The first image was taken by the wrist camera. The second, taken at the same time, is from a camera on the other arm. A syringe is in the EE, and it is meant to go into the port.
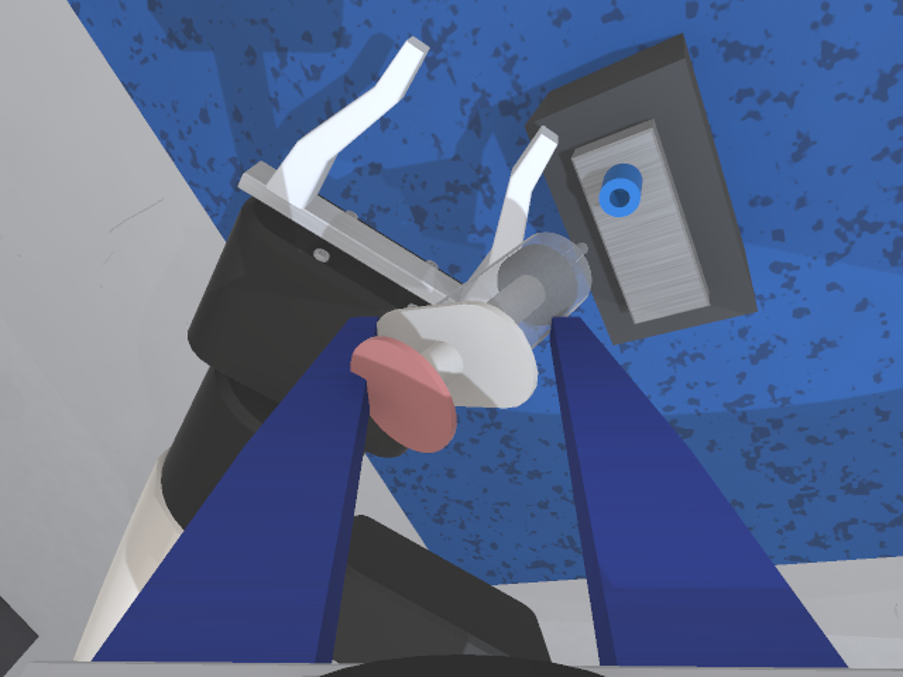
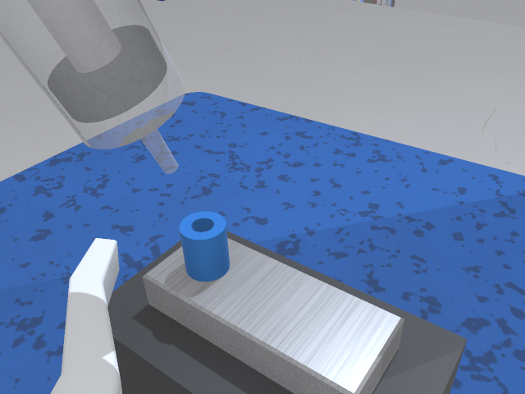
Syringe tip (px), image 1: (582, 247)
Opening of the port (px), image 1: (619, 198)
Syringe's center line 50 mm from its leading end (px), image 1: (473, 337)
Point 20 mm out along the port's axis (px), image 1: (614, 225)
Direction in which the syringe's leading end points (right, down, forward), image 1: [0.60, -0.48, 0.64]
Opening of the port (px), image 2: (202, 224)
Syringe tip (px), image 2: (171, 168)
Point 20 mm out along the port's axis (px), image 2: (193, 153)
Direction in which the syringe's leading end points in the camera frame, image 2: [0.32, 0.65, 0.69]
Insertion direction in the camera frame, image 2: [0.03, 0.83, 0.56]
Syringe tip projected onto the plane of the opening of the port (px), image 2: (184, 249)
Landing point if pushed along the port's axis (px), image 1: (591, 217)
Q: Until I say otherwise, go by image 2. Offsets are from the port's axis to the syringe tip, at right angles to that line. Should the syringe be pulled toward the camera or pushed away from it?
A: pushed
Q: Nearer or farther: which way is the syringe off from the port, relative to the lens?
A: Nearer
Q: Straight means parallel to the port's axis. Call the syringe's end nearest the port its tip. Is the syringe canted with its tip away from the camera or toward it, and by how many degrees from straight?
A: Tip away from the camera, 8°
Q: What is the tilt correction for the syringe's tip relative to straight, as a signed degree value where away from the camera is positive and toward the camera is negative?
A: -8°
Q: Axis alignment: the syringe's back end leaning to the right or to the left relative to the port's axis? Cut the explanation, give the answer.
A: Left
